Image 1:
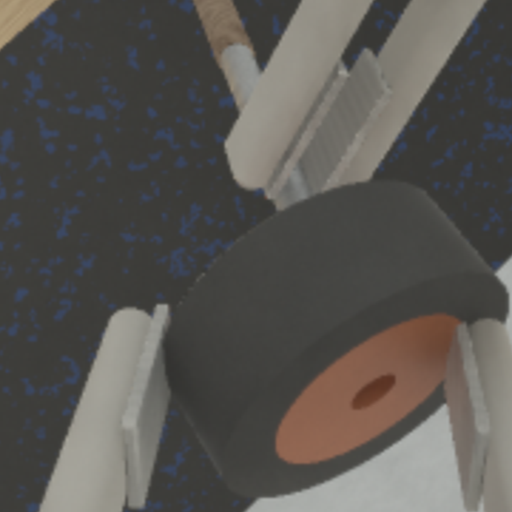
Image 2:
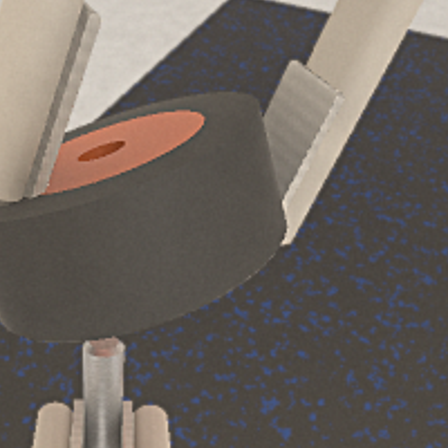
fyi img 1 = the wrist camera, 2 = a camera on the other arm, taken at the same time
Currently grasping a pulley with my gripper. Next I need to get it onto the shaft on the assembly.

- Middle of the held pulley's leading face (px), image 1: [306, 297]
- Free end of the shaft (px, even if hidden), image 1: [314, 246]
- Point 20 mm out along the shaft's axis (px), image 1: [346, 324]
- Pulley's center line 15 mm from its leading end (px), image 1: [356, 368]
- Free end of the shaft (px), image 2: [103, 341]
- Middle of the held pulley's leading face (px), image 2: [140, 264]
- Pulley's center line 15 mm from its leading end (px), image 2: [111, 180]
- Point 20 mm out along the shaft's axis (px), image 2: [105, 236]
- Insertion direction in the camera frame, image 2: [-0.05, 0.83, 0.55]
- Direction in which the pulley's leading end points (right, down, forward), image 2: [0.30, 0.82, 0.50]
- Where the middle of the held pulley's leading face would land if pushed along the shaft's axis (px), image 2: [137, 342]
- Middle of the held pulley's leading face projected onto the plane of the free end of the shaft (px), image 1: [283, 238]
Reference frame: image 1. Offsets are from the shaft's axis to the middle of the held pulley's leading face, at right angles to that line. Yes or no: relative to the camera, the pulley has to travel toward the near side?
No
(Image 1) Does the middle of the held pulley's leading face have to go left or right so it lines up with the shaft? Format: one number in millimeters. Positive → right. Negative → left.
4.3
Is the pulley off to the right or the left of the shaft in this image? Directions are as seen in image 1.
The left
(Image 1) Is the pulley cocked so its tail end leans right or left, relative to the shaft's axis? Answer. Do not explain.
Right
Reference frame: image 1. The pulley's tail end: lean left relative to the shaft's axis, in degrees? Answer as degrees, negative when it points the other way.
-12
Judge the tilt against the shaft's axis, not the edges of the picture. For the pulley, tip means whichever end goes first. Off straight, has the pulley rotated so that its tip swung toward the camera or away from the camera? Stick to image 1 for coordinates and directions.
Toward the camera
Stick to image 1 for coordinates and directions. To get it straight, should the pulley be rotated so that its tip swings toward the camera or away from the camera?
Away from the camera
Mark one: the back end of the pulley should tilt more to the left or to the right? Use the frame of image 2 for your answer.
right
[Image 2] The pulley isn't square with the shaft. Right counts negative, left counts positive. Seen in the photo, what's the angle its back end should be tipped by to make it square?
-20°
